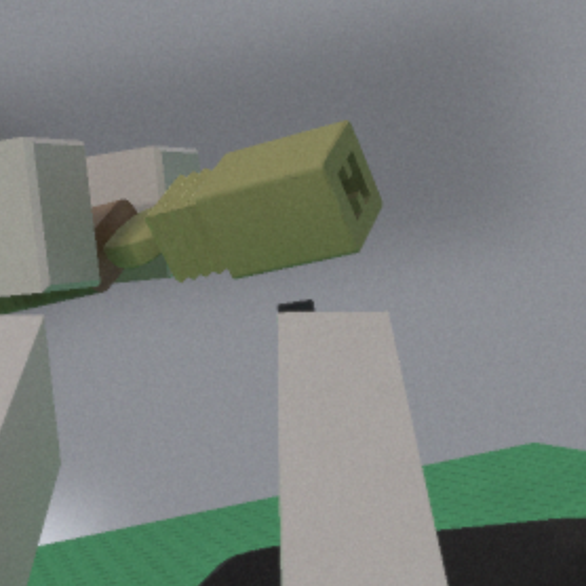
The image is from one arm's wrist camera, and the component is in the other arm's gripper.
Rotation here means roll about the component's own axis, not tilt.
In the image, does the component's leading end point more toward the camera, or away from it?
toward
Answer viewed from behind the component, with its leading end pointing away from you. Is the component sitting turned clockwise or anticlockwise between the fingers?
clockwise
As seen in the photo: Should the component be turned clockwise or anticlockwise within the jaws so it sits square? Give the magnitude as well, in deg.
29° clockwise
